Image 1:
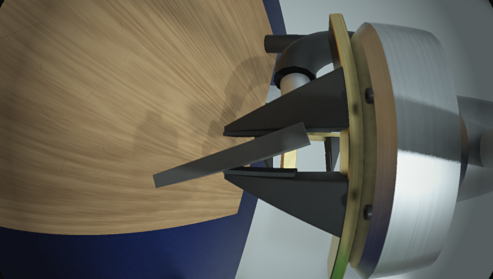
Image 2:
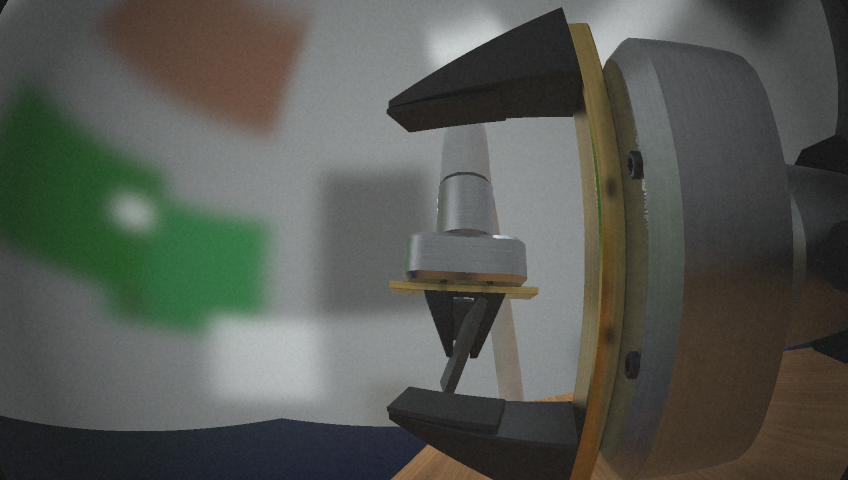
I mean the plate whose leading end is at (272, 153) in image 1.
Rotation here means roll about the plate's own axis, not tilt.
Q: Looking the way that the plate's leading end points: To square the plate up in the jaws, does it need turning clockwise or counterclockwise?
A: Clockwise
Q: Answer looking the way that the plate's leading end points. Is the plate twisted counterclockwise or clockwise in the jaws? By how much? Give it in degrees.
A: Counterclockwise, 18°
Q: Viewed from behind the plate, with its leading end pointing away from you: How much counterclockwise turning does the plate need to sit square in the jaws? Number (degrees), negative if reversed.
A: -18
